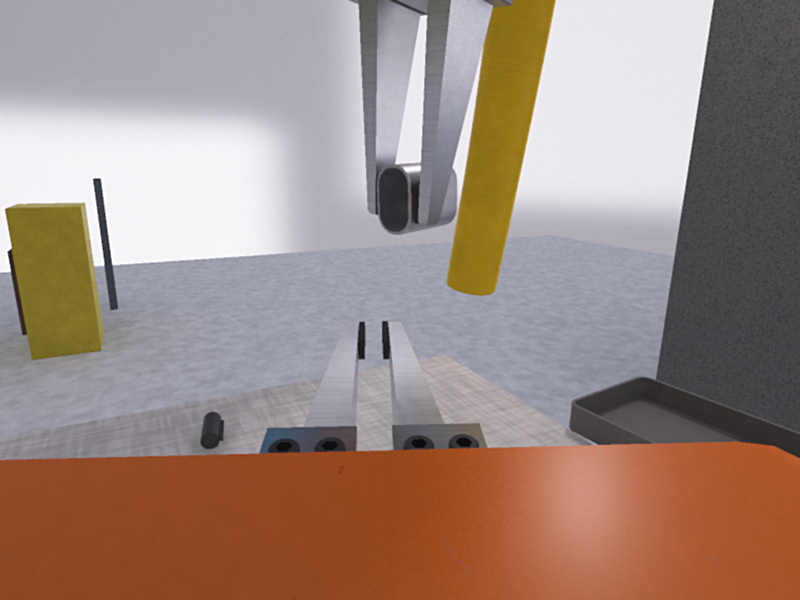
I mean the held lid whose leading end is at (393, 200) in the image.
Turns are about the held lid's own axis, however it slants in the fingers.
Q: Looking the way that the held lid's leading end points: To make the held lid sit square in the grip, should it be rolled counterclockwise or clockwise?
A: counterclockwise
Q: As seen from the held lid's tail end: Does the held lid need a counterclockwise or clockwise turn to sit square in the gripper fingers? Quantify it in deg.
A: counterclockwise, 4.7°
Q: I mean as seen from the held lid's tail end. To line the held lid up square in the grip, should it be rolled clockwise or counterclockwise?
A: counterclockwise
